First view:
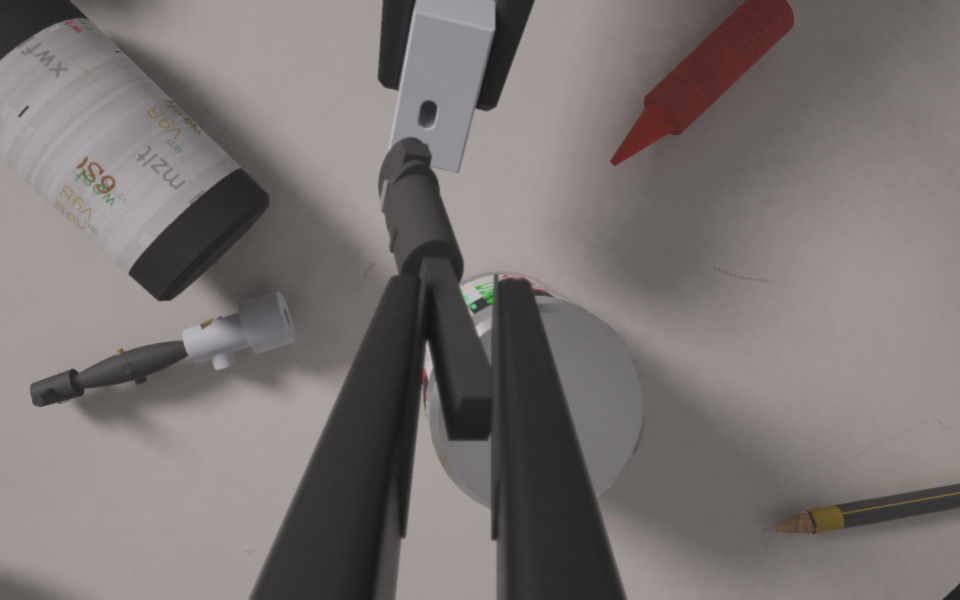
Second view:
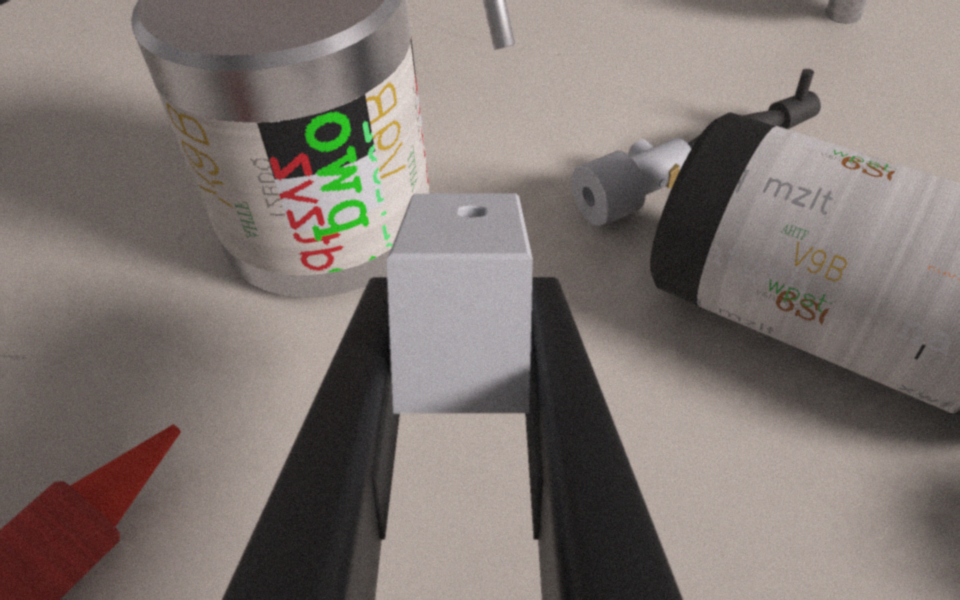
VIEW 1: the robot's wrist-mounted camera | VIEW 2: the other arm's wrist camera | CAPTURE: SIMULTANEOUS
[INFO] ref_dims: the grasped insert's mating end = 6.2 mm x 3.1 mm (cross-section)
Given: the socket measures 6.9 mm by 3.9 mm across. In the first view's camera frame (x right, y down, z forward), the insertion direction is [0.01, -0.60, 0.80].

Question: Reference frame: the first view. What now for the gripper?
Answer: Tilt the grasped insert's rear end 14° left, pivoting on its tip. Move the grasped insert 5 mm right. Then guide it straight in.
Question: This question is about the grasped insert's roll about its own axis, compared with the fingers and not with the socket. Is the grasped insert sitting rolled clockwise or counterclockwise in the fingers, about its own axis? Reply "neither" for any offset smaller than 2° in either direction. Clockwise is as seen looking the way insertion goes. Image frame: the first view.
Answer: Clockwise
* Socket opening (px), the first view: (427, 115)
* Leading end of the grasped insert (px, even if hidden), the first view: (398, 157)
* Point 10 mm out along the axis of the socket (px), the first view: (424, 133)
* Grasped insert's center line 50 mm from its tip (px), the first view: (442, 307)
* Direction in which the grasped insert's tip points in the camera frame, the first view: [-0.22, -0.61, 0.76]
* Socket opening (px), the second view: (472, 211)
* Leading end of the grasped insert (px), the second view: (504, 46)
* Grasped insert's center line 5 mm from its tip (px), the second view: (496, 9)
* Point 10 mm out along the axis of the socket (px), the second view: (472, 144)
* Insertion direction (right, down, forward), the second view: [0.00, 0.94, 0.34]
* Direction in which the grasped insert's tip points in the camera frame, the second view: [0.24, 0.91, 0.35]
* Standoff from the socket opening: 24 mm
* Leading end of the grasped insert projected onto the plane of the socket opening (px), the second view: (502, 210)
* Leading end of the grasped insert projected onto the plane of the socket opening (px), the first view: (408, 112)
